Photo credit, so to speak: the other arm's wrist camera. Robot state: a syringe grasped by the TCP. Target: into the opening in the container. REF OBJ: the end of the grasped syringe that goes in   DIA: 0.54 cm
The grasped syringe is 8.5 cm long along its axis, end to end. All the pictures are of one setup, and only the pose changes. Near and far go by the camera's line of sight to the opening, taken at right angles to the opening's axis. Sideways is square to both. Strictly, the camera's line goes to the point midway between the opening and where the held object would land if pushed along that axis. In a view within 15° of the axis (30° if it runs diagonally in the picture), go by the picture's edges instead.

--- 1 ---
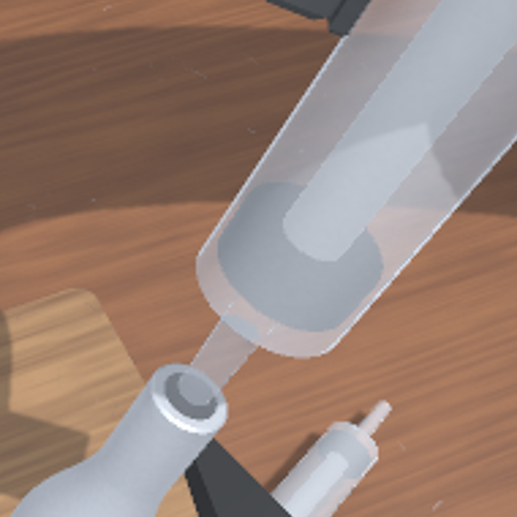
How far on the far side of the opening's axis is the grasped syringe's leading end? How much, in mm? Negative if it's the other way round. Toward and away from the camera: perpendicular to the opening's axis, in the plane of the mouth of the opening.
0.0

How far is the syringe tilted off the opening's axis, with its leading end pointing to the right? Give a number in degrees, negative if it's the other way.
0

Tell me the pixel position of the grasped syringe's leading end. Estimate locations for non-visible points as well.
[194, 391]

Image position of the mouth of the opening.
[190, 395]

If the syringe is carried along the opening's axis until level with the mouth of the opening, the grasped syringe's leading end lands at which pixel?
[190, 395]

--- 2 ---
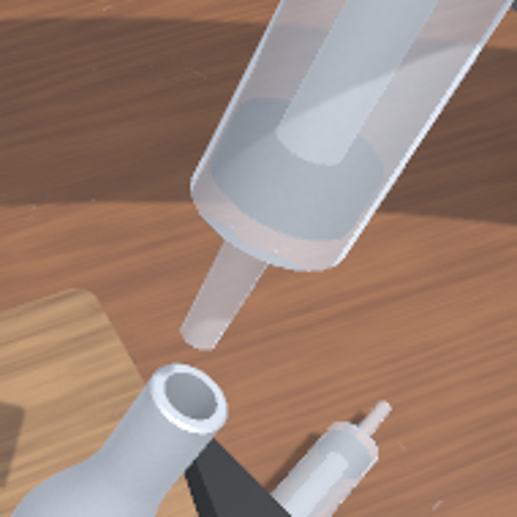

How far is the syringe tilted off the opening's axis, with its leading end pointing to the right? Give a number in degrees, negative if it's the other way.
+5

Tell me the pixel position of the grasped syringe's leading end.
[198, 336]

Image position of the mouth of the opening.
[190, 395]

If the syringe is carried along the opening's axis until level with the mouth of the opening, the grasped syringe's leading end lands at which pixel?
[163, 383]

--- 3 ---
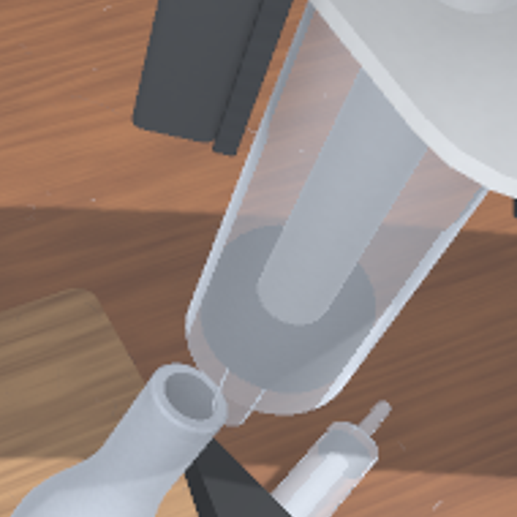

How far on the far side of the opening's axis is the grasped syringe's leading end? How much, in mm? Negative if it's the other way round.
-0.1

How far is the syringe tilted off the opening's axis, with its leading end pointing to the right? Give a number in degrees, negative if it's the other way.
+5

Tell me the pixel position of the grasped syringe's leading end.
[229, 409]

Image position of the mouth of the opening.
[190, 395]

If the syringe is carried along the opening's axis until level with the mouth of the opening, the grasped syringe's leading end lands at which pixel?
[220, 420]

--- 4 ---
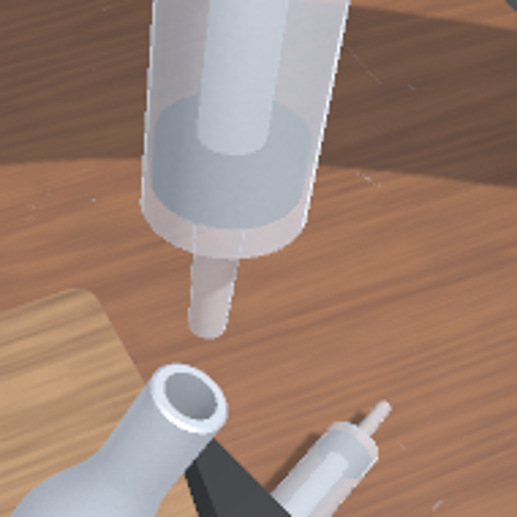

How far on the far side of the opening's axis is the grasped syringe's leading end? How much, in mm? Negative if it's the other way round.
+2.8

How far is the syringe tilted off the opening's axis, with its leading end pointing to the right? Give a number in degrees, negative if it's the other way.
+19

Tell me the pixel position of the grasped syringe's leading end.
[206, 325]

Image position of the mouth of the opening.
[190, 395]

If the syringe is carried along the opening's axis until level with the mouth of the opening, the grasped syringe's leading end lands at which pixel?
[177, 366]

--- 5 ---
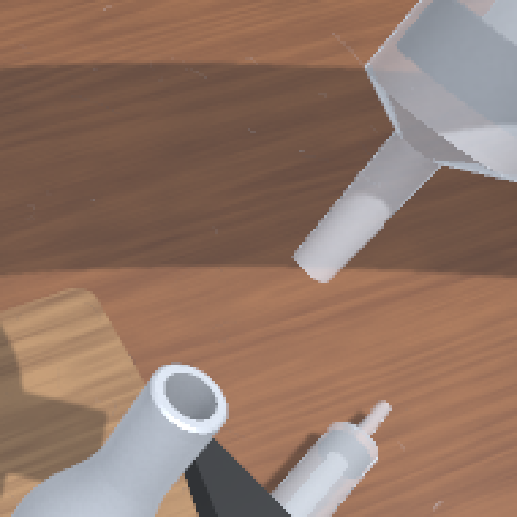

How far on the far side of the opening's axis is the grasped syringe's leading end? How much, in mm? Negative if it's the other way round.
-3.0

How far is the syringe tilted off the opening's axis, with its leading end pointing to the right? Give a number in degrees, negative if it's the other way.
-4

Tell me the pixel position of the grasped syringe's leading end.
[310, 268]

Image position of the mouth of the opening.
[190, 395]

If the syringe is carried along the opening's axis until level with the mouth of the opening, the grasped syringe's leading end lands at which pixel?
[191, 418]

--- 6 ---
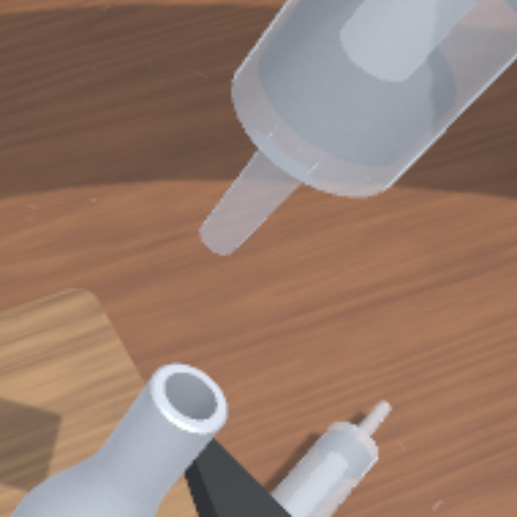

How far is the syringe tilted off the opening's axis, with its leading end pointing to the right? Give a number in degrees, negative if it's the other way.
-5

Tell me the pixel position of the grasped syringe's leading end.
[218, 238]

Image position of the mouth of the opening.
[190, 395]

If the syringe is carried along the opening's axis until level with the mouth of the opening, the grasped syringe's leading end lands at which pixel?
[128, 370]

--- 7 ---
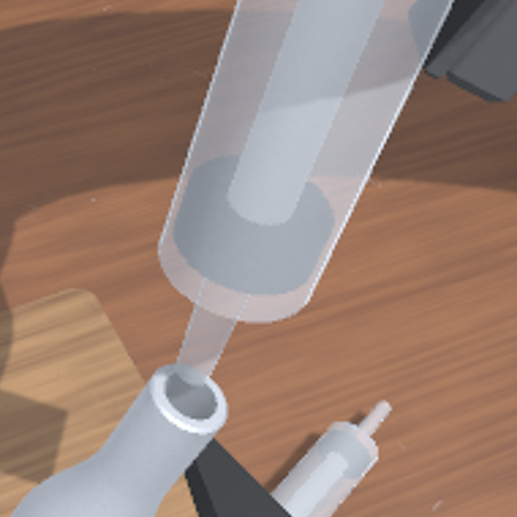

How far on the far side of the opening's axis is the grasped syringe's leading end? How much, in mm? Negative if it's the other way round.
+3.1

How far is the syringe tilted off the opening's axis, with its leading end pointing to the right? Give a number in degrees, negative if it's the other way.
+10

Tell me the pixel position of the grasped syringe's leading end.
[192, 371]

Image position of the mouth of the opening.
[190, 395]

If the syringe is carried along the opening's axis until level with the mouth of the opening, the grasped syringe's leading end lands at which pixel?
[190, 374]
